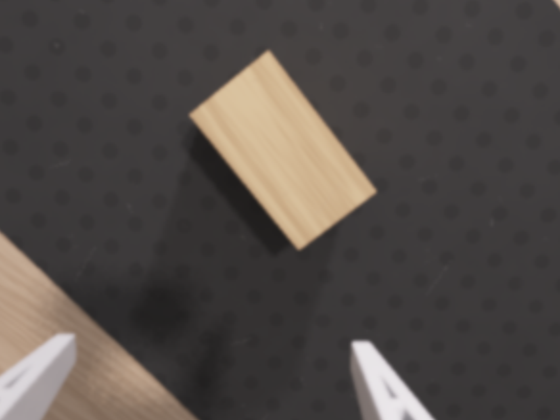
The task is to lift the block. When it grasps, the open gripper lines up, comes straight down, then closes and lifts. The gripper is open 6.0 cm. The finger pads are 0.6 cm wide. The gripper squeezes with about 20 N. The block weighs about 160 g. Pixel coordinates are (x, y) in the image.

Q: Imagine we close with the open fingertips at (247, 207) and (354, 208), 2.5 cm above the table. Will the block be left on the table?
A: Yes
